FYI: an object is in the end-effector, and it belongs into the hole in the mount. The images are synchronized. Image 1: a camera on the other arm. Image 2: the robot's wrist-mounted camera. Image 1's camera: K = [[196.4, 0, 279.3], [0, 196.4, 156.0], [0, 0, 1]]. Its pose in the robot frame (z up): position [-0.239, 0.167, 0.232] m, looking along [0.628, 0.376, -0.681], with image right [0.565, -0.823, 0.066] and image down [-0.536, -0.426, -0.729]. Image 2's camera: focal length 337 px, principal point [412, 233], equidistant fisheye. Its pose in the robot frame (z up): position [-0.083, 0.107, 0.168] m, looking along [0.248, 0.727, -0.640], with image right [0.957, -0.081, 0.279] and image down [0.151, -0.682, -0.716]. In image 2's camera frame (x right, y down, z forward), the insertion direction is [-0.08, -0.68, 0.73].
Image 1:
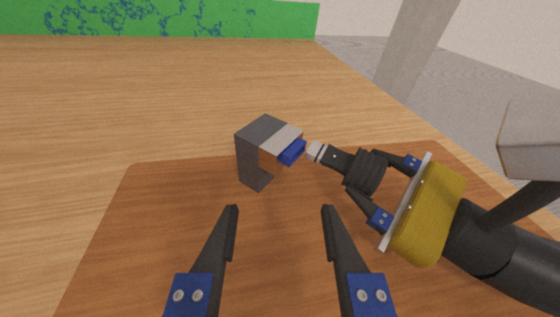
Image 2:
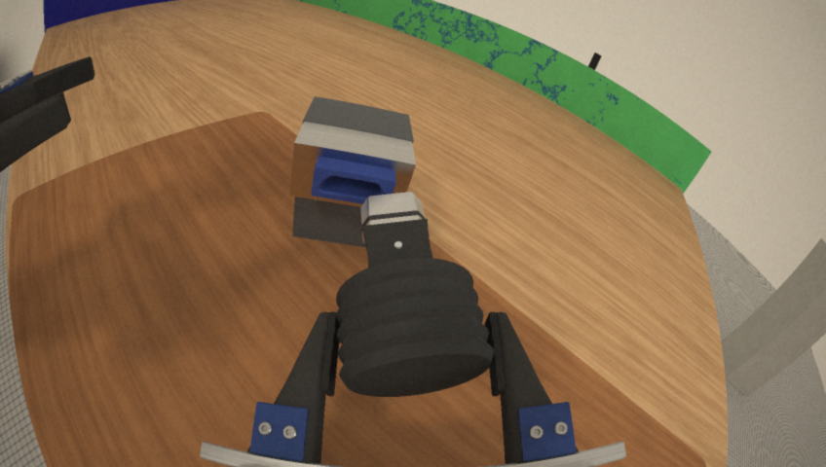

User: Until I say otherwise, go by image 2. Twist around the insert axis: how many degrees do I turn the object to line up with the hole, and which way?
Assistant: 17°, clockwise

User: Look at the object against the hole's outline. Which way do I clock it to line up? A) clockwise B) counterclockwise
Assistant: A

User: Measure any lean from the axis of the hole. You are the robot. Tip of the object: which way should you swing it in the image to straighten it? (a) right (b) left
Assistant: a

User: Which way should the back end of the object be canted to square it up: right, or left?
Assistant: It should be canted left.

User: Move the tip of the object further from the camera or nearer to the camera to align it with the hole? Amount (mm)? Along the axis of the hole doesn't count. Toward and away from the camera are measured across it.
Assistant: nearer, 1.6 mm

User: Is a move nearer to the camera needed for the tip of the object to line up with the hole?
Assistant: yes

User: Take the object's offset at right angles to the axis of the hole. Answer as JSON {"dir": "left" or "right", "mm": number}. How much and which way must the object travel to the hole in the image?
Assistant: {"dir": "left", "mm": 18.2}

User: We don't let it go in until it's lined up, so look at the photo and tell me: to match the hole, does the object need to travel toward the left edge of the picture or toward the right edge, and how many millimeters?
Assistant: Toward the left edge, 18.2 mm

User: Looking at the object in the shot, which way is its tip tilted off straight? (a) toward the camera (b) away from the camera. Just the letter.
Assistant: a

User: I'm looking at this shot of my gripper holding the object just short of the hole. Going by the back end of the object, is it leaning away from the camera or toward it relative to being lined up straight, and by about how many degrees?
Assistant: Away from the camera, 5°
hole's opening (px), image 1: [298, 153]
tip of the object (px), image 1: [309, 147]
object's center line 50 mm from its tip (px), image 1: [347, 164]
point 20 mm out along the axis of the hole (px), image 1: [312, 161]
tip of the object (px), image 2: [390, 198]
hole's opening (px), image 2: [352, 188]
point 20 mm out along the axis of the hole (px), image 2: [350, 215]
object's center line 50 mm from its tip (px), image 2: [404, 288]
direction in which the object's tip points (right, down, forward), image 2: [-0.15, -0.75, 0.65]
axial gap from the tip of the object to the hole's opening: 5.5 mm
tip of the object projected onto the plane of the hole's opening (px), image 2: [390, 192]
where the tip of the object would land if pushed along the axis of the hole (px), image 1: [305, 145]
